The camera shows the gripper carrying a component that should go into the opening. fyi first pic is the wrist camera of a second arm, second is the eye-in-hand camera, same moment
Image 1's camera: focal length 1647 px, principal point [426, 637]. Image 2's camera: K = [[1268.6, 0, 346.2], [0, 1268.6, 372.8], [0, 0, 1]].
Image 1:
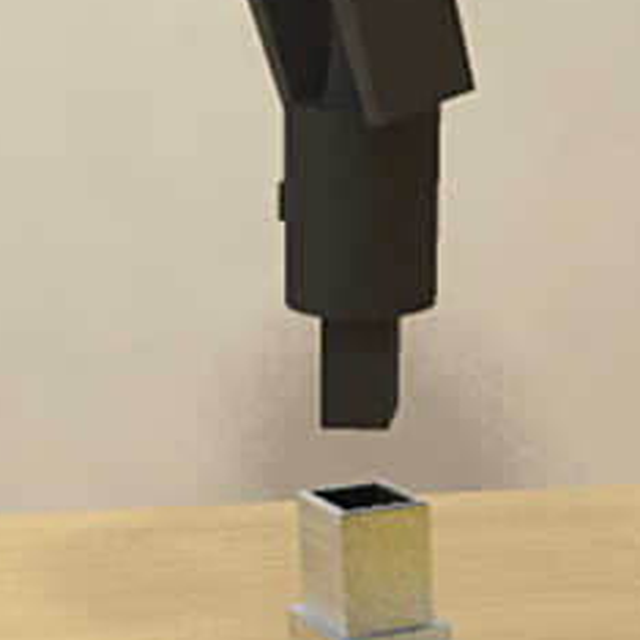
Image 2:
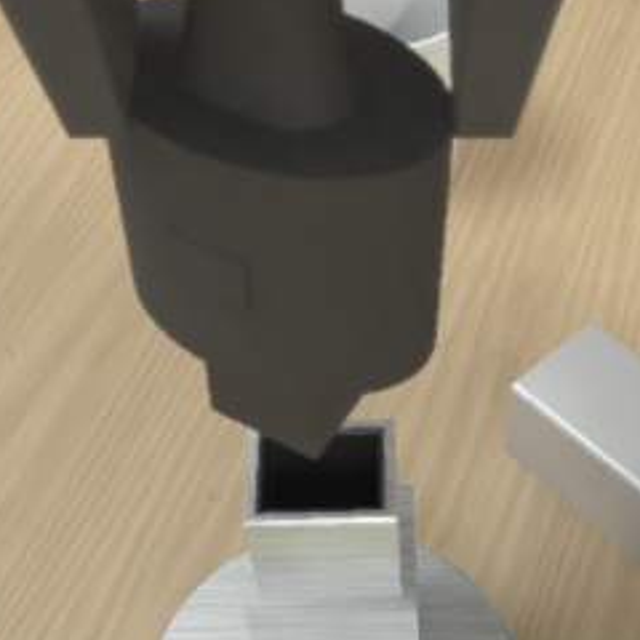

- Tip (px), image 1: [360, 419]
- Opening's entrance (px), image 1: [361, 496]
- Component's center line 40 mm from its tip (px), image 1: [362, 142]
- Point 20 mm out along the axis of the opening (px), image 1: [355, 363]
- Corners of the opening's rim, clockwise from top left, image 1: [312, 491], [374, 482], [412, 501], [347, 510]
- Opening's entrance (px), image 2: [320, 469]
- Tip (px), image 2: [288, 405]
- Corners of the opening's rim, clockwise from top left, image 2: [263, 434], [379, 430], [380, 505], [259, 509]
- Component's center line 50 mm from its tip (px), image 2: [265, 29]
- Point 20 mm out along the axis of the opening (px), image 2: [306, 366]
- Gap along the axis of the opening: 11.0 mm
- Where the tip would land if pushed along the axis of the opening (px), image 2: [296, 458]
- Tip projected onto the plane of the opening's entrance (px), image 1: [363, 491]
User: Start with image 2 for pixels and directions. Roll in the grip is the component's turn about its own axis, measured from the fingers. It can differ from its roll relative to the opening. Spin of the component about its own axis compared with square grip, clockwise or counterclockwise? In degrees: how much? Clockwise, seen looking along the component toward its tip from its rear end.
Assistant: Clockwise, 30°
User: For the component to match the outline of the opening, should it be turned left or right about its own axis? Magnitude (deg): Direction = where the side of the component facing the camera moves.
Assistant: Right, 30°
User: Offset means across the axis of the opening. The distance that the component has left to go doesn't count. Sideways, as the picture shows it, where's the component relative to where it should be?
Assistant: Too far left
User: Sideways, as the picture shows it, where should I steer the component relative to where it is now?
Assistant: Further right
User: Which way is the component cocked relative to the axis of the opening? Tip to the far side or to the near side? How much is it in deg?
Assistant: Near side, 1°
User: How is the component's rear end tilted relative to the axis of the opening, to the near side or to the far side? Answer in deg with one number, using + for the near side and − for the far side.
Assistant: -1
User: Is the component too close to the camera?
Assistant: No.
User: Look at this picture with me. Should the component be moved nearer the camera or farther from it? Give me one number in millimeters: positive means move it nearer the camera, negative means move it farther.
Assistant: +2.0 mm
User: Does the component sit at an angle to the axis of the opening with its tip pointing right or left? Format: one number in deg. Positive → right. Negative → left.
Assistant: -3
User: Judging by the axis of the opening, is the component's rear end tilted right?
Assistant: Yes
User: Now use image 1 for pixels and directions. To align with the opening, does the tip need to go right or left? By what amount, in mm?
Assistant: Left, 0.4 mm
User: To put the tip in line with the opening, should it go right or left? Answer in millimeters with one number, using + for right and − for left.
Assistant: -0.4
